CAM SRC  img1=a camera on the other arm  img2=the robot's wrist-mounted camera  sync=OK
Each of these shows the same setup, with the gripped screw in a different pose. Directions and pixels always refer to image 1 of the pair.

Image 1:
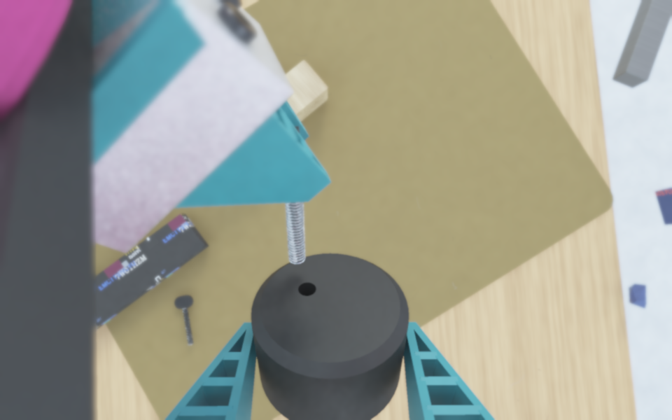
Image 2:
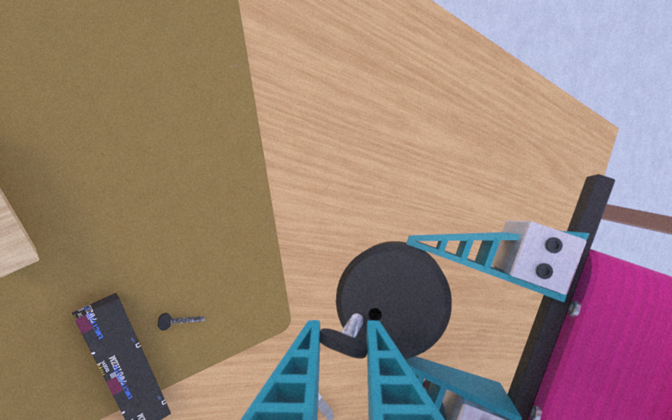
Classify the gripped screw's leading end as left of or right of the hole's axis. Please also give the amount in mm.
2 mm left
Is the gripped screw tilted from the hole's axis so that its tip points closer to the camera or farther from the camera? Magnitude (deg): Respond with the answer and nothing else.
0°
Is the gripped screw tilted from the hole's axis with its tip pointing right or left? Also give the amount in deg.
1° left

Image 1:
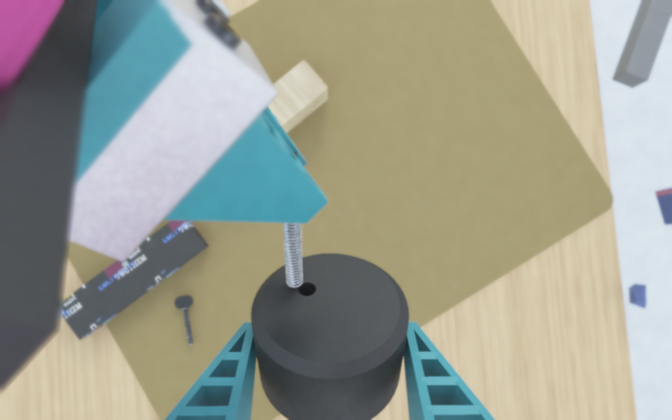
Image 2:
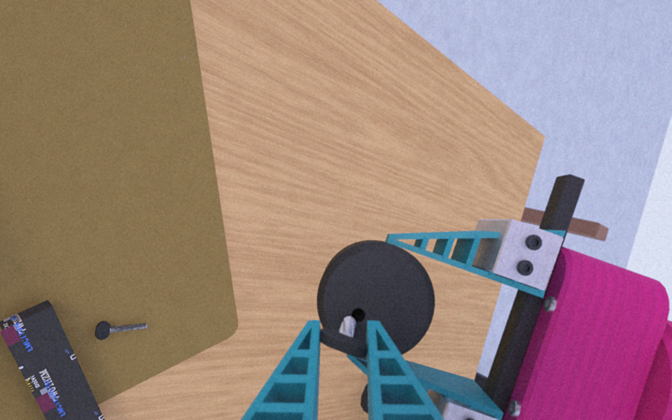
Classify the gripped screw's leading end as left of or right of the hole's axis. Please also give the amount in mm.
3 mm left
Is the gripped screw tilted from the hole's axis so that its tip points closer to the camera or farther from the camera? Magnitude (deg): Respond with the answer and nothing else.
4° closer
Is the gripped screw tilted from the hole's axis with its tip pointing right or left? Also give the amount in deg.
1° left

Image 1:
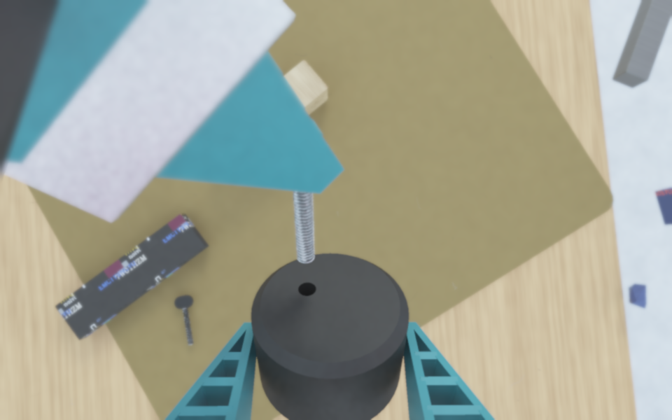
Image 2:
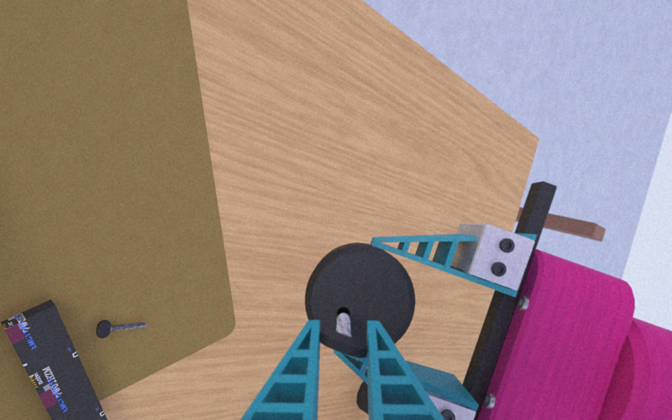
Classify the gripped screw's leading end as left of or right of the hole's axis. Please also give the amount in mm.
0 mm
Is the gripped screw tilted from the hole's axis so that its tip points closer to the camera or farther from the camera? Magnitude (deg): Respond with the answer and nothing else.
0°
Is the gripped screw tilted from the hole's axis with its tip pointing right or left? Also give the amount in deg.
0°

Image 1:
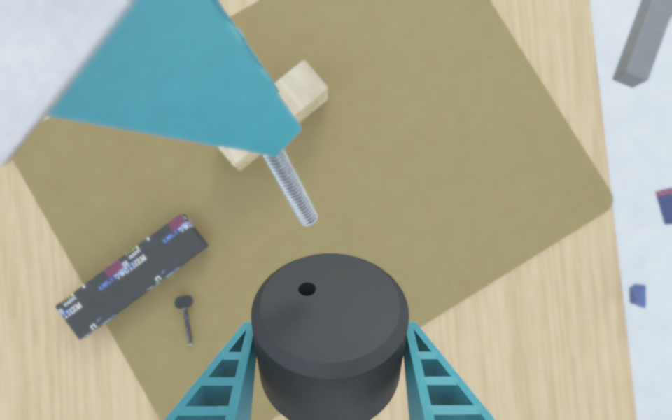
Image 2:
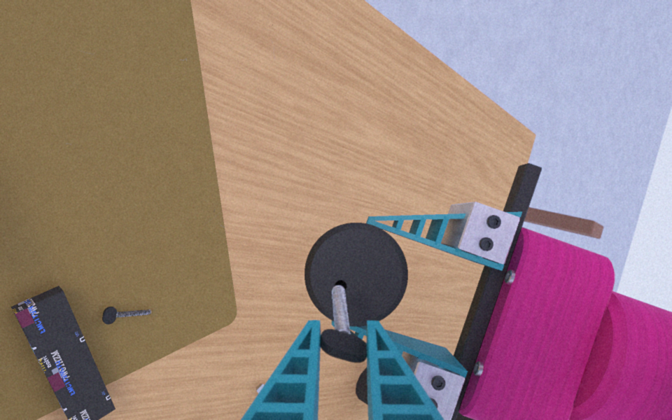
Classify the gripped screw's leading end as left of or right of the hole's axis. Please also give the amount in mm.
1 mm right
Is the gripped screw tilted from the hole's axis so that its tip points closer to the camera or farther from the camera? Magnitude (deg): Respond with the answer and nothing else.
9° farther
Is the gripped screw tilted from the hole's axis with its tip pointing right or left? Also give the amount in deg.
18° right

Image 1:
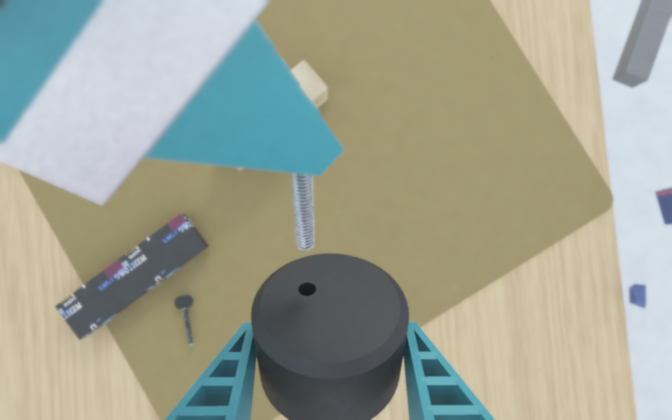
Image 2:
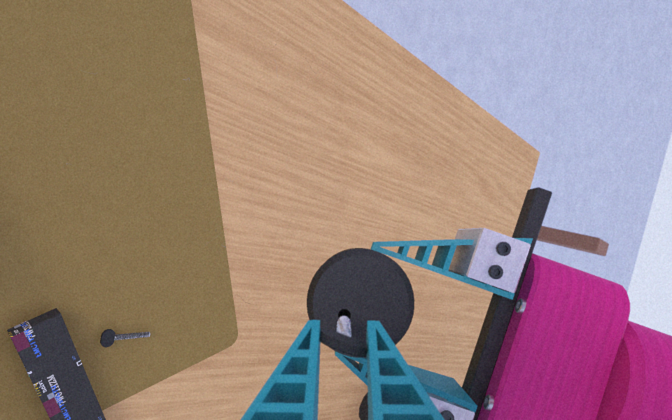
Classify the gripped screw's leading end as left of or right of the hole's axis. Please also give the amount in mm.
0 mm
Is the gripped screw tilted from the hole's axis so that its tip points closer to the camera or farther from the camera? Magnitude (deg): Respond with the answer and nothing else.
0°
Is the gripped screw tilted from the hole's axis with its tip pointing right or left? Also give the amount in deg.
0°
